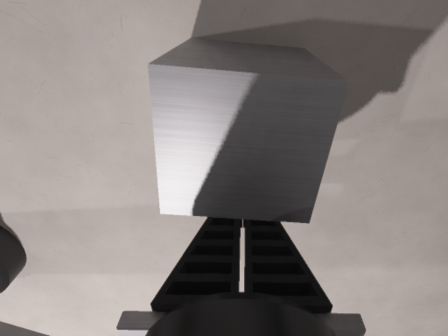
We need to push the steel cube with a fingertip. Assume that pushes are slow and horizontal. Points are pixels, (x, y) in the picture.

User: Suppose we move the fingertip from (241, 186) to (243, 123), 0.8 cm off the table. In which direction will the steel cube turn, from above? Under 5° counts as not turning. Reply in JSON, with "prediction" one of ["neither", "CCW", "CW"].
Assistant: {"prediction": "neither"}

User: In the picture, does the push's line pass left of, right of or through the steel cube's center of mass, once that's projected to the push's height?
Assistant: Through it

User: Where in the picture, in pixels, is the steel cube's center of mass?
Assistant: (242, 119)
